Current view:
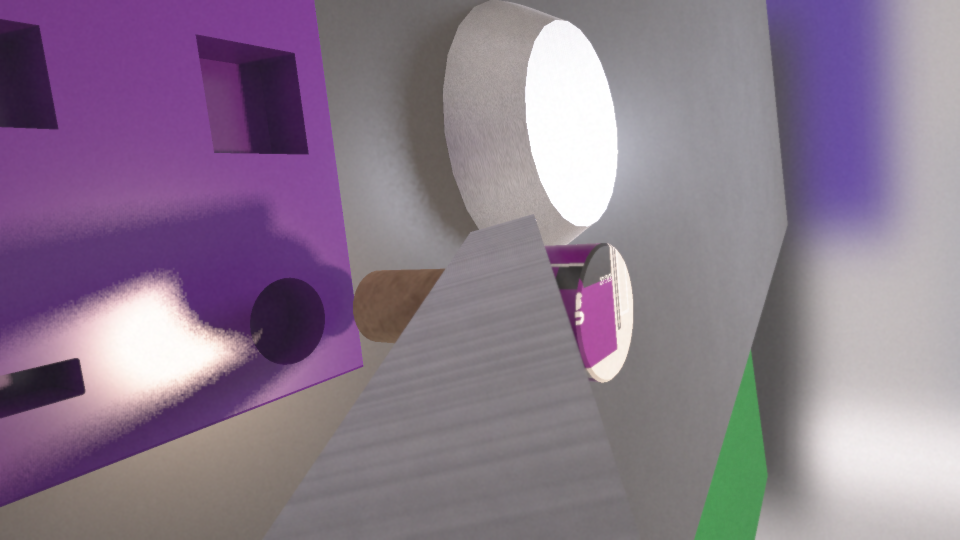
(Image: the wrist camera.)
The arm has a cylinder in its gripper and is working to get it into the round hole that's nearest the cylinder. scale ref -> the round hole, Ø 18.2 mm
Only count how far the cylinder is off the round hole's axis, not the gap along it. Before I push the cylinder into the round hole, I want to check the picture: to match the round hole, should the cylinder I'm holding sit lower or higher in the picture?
lower
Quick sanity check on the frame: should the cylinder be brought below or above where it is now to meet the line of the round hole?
Below
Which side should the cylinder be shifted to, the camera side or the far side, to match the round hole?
The camera side, 15 mm.
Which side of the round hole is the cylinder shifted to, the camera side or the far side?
The far side, 15 mm.
